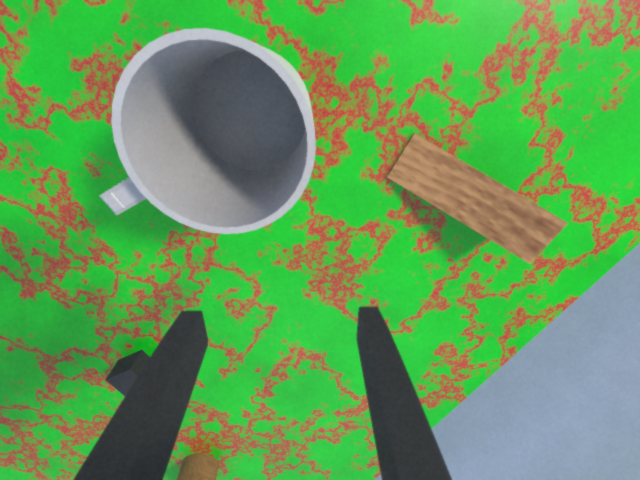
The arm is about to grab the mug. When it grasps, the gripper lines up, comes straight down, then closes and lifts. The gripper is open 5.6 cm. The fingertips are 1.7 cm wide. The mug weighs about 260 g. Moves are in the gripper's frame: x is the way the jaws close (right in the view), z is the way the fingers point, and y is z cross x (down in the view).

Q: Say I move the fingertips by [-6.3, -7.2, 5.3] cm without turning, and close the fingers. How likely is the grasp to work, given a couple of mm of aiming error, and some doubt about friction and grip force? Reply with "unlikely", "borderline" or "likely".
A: borderline

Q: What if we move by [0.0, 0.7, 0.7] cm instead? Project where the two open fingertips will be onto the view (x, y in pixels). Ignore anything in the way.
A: [213, 327] and [353, 323]

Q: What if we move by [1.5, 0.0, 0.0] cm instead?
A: [247, 324] and [398, 321]

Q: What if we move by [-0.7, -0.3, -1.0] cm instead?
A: [174, 339] and [341, 335]
